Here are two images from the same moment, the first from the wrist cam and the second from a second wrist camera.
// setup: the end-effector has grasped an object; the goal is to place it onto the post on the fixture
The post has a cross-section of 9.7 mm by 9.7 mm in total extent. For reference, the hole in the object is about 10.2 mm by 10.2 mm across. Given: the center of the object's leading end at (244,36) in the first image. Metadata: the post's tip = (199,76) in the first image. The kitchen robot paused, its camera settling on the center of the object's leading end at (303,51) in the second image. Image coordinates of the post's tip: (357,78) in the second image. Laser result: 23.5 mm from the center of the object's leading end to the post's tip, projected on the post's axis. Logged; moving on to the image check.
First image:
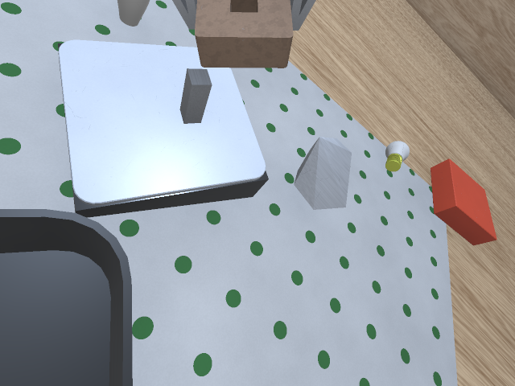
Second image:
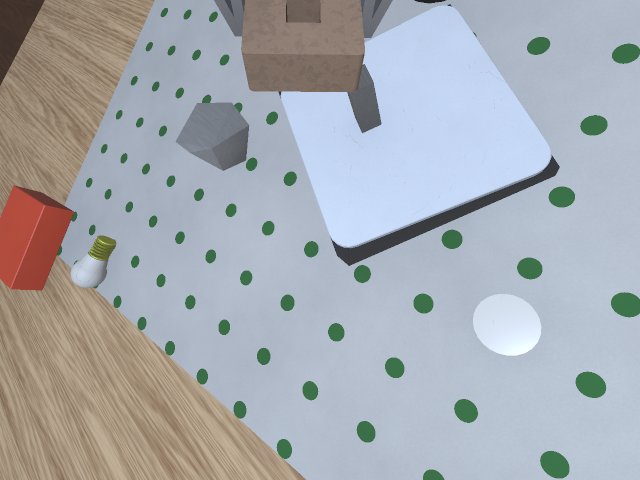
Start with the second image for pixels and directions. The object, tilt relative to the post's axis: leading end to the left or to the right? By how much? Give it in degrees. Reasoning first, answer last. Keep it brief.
Leading end at (303,51)
10 mm back along its center line: (303,24)
If it were straight, that would be at (293,27)
The difference has a component of 10.6 px to the right
At about 3.3 px/mm, that's 10.6 / 3.3 = 3.2 mm
Its rear end leans asin(3.2 / 10) = 19° that way, so its leading end points to the left
=> Left, 19°

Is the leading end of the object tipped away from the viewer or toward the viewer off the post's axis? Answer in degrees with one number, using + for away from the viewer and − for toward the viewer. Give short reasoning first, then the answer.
Leading end at (303,51)
10 mm back along its center line: (303,24)
If it were straight, that would be at (293,27)
The difference has a component of 0.2 px away from the viewer
At about 2.42 px/mm, that's 0.2 / 2.42 = 0.1 mm
Its rear end leans asin(0.1 / 10) = 1° that way, so its leading end points toward the viewer
=> -1

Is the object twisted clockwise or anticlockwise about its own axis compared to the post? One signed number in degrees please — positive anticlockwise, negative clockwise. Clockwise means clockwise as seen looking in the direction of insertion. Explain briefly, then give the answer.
Across its leading end, its midline runs from (251,50) to (354,52)
Matched to the post, that would run from (253,62) to (351,40)
So it's rolled about 17° clockwise
=> -17

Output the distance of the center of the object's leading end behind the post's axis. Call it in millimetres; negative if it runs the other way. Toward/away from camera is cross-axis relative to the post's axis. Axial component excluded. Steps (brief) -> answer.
The second image: leading end at (303,51), post at (357,78)
The first image: leading end at (244,36), post at (199,76)
Let g be the gap along the axis, d the offset away from the second image's camera, and s the offset to the right in the second image
s ≈ -15.0 mm
In the second image it looks 13.6 mm out along the axis: 0.64 g + 0.76 d + 0.06 s = 13.6
In the first image it looks 21.0 mm out along the axis: 0.73 g - 0.65 d - 0.22 s = 21.0
Solving: g = 23.6 mm, d = -0.8 mm
=> -0.8
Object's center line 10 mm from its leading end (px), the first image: (244,13)
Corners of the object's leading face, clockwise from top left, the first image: (204,6), (283,7), (287,68), (200,68)
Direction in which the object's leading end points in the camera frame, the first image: [-0.03, 0.36, 0.93]
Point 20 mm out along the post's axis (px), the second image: (347,38)
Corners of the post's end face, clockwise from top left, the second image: (341,75), (364,63), (373,81), (350,93)
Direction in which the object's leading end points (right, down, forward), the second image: [-0.03, 0.36, 0.93]
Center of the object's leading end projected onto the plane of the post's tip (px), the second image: (322,95)
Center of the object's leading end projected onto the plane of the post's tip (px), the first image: (229,77)

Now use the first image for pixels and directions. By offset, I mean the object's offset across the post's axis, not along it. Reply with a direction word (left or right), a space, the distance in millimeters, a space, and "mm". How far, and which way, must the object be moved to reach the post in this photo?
left 13.5 mm

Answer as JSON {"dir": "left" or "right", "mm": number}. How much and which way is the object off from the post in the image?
{"dir": "right", "mm": 13.5}
